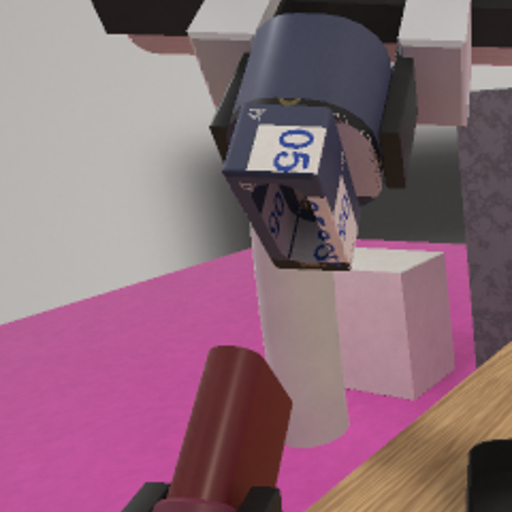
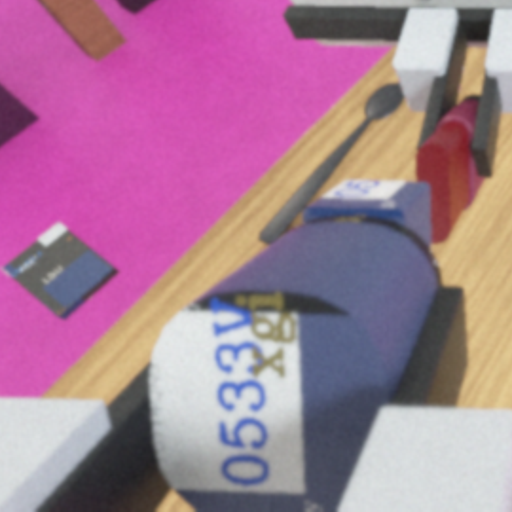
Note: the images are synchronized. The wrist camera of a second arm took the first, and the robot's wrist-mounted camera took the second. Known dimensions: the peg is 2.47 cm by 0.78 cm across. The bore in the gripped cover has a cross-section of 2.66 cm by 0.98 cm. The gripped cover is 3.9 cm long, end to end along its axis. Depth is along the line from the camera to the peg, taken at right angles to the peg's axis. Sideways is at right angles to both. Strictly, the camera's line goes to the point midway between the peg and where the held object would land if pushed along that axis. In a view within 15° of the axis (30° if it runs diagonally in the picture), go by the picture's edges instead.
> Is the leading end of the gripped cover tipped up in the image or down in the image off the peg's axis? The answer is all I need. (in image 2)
Down
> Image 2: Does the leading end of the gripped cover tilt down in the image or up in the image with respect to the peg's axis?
Down
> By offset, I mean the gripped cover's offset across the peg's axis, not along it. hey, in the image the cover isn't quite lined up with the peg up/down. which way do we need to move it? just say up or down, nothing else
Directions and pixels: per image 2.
up
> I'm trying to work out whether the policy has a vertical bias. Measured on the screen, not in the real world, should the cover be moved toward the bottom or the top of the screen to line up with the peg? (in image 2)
Top
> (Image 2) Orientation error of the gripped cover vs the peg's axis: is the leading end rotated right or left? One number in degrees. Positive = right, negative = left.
0
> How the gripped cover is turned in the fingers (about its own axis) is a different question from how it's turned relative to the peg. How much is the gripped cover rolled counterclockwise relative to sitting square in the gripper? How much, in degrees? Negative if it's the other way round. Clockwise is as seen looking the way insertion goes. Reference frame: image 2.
0
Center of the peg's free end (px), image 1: (253, 380)
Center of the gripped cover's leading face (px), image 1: (293, 227)
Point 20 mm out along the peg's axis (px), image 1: (280, 271)
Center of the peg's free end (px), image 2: (433, 194)
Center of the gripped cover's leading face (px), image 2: (388, 268)
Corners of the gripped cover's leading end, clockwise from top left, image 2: (342, 179), (430, 181), (433, 354), (348, 351)
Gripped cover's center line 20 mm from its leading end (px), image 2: (340, 327)
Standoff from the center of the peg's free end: 30.7 mm
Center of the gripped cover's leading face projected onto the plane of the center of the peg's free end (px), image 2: (434, 202)
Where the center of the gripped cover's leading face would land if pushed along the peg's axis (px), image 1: (256, 385)
